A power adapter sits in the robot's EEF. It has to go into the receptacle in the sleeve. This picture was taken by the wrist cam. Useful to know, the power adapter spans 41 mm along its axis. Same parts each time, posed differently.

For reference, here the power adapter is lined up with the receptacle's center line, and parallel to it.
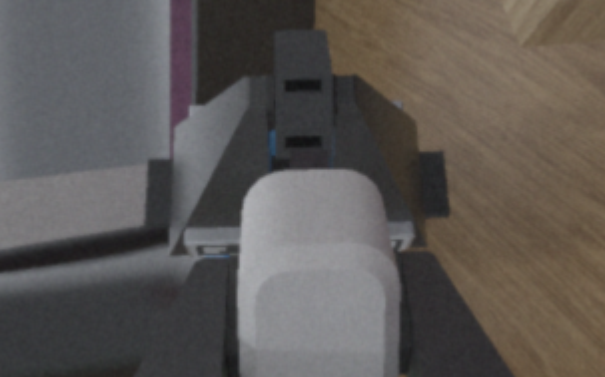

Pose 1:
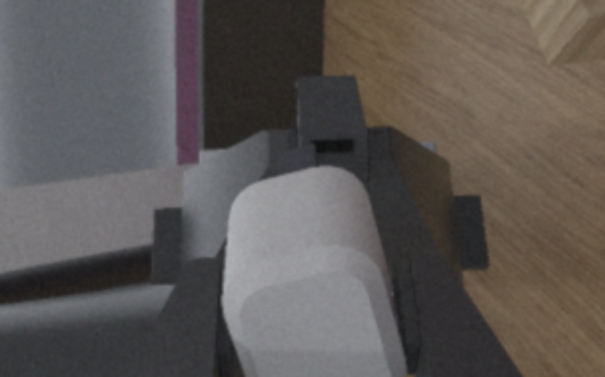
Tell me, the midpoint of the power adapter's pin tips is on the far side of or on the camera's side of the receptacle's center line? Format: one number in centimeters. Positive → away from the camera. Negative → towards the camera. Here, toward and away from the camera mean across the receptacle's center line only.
-0.12
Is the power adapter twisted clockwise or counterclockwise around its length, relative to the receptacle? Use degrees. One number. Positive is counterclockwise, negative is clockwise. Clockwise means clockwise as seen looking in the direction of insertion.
13
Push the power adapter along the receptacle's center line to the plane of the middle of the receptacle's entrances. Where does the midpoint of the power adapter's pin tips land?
(305, 176)
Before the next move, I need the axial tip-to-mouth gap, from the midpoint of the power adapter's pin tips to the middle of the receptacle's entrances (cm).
0.17
